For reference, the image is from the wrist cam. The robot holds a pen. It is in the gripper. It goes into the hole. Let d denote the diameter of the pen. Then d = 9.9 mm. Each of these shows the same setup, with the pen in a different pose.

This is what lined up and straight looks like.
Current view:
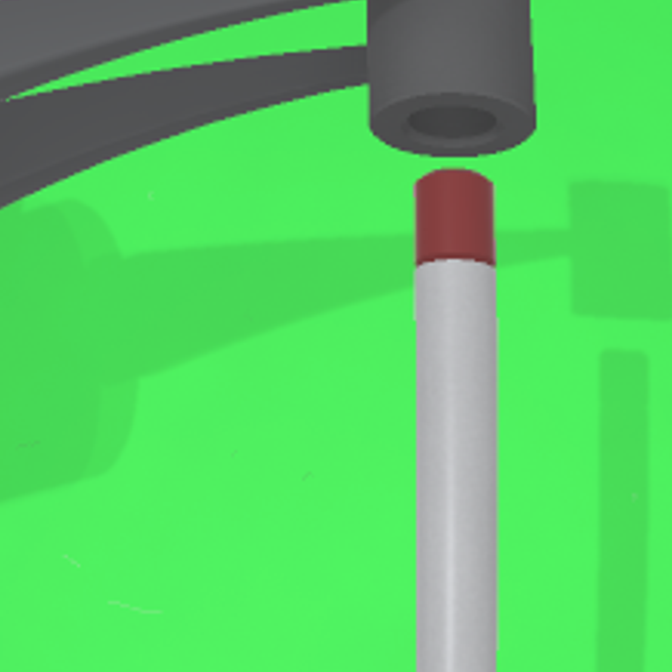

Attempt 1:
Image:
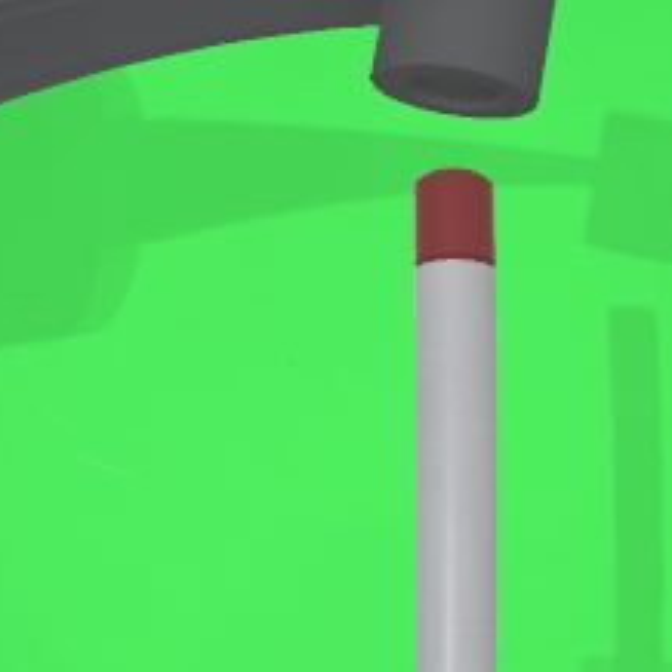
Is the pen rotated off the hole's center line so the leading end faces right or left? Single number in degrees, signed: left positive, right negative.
9
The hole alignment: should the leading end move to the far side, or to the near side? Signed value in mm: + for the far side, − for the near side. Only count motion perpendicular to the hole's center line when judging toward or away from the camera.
-0.6
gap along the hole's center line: 12.1 mm

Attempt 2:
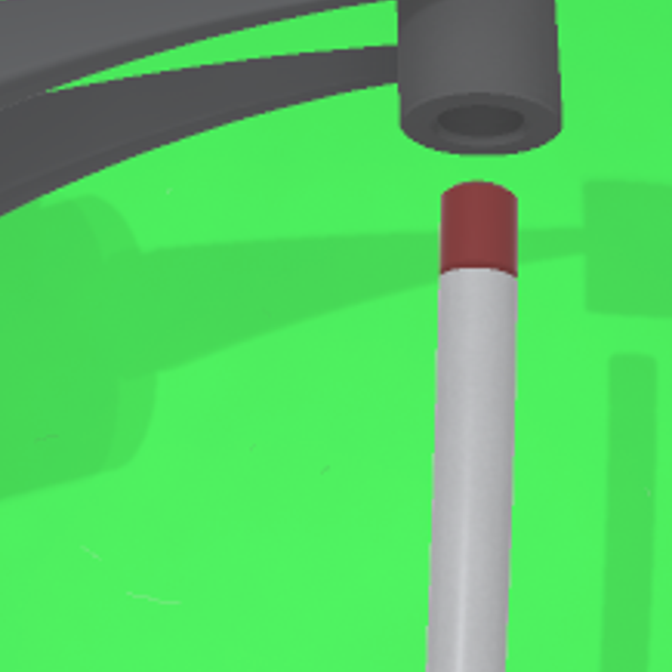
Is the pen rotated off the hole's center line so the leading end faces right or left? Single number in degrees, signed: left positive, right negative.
-2
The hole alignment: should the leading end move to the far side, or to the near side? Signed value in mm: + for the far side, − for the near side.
-1.5
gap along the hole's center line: 9.7 mm

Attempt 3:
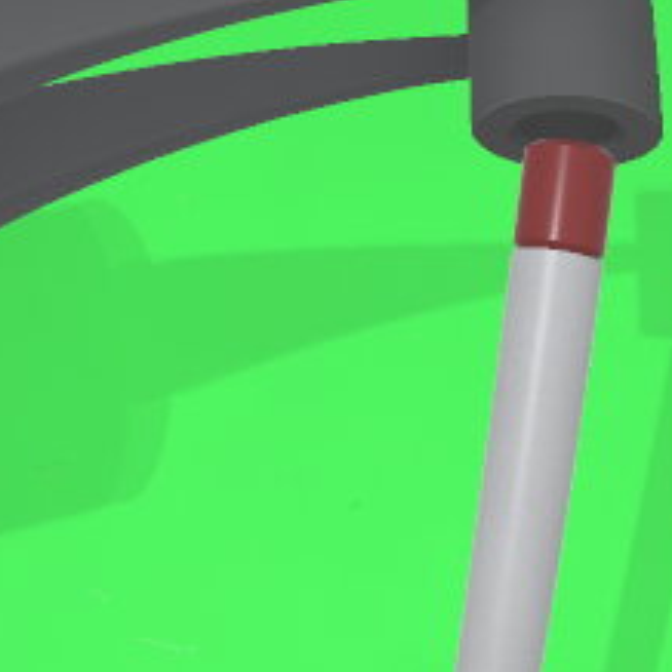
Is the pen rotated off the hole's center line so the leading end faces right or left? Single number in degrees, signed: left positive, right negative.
-8
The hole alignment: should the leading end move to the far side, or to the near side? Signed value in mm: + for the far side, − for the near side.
1.6
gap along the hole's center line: 2.5 mm
